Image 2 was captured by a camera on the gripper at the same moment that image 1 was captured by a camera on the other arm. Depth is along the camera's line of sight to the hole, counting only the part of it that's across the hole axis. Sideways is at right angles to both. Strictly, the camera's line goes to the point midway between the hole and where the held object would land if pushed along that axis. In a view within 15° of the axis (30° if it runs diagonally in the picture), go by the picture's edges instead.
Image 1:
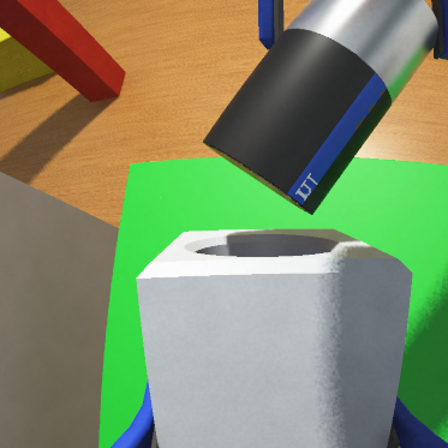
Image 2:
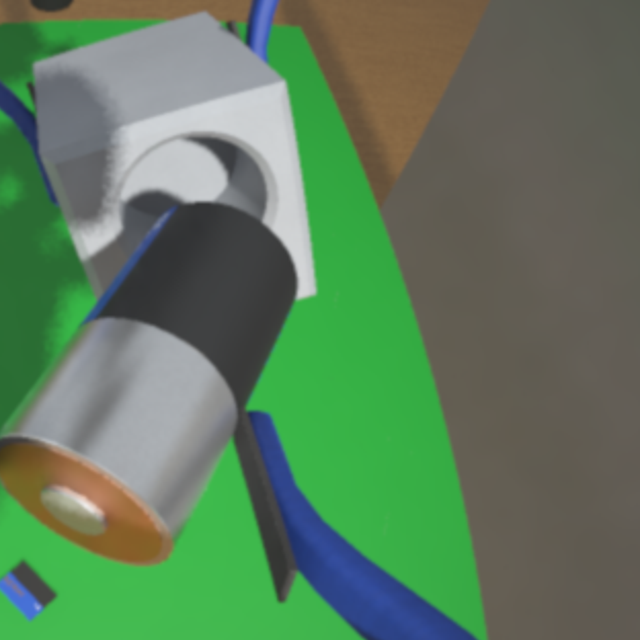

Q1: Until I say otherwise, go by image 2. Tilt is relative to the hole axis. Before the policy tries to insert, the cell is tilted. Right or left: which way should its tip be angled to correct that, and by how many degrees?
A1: Left, 35 degrees

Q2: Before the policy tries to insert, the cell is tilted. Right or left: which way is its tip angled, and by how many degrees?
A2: Right, 35 degrees

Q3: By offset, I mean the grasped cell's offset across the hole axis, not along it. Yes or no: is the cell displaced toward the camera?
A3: No

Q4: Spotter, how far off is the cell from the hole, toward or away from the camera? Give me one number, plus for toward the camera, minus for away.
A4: -5.3 mm
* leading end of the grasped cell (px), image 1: (257, 178)
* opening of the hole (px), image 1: (263, 243)
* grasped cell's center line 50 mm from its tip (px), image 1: (364, 33)
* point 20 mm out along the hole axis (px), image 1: (261, 160)
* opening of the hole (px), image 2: (196, 210)
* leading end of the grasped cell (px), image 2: (222, 267)
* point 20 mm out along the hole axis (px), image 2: (219, 259)
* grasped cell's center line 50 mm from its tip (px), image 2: (109, 454)
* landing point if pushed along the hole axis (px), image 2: (205, 229)
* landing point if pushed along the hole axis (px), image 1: (258, 240)
